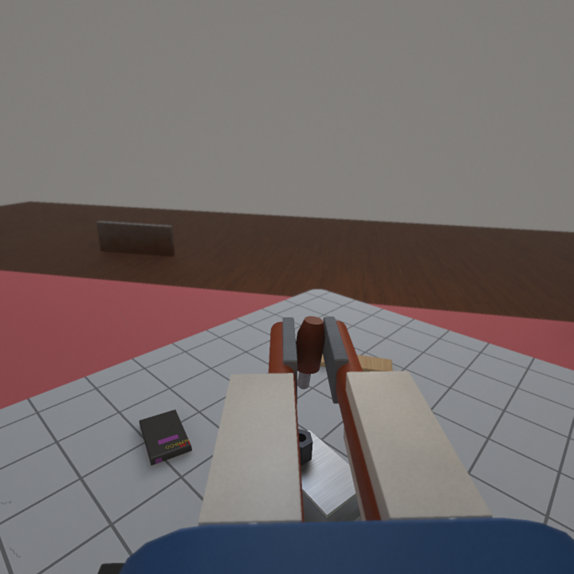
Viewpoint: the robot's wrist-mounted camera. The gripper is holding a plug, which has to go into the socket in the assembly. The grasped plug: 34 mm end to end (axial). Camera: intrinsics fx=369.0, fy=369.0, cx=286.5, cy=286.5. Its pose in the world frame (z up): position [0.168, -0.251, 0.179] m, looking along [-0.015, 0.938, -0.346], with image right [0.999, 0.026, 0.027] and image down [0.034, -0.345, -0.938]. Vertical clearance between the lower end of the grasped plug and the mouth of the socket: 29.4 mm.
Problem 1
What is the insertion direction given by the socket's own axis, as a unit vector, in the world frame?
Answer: [0.00, 0.00, -1.00]

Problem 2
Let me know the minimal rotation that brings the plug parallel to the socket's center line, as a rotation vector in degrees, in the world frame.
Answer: [0, -5, 0]

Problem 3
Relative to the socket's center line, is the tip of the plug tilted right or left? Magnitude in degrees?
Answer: Left, 5 deg

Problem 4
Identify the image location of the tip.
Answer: x=302, y=386

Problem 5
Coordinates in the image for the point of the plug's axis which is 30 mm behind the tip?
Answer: x=312, y=328

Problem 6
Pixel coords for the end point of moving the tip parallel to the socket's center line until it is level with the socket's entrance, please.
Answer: x=300, y=437

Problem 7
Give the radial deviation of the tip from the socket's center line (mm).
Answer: 0.1 mm
